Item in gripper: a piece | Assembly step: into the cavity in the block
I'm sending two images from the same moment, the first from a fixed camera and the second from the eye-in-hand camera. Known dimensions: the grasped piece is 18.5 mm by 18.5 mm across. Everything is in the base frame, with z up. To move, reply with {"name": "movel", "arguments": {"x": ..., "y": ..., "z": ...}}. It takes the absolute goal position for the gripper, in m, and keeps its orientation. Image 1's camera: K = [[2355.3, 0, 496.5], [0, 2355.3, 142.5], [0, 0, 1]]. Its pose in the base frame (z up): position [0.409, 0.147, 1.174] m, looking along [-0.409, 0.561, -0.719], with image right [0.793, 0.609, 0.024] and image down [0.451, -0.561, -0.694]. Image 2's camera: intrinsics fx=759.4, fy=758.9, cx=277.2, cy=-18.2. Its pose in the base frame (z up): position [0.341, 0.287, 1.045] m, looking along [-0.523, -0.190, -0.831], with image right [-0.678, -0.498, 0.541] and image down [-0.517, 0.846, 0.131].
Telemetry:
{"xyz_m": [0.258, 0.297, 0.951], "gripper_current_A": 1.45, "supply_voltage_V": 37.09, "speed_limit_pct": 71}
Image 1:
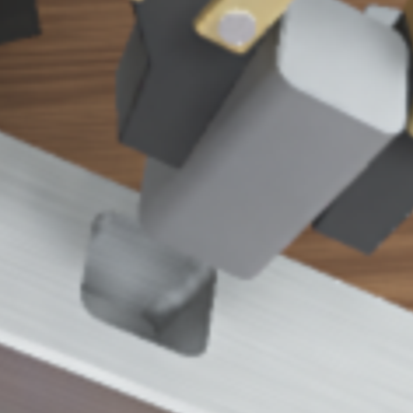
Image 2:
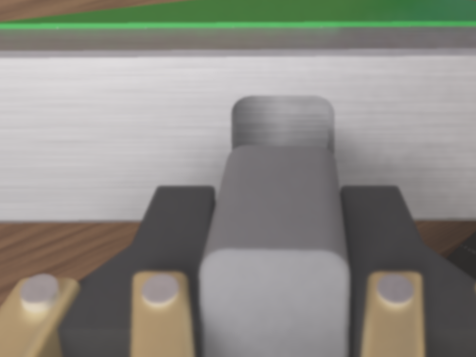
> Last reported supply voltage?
37.09 V
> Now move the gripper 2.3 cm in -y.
{"name": "movel", "arguments": {"x": 0.258, "y": 0.274, "z": 0.951}}
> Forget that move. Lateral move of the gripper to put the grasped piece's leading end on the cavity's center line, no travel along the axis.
{"name": "movel", "arguments": {"x": 0.260, "y": 0.294, "z": 0.951}}
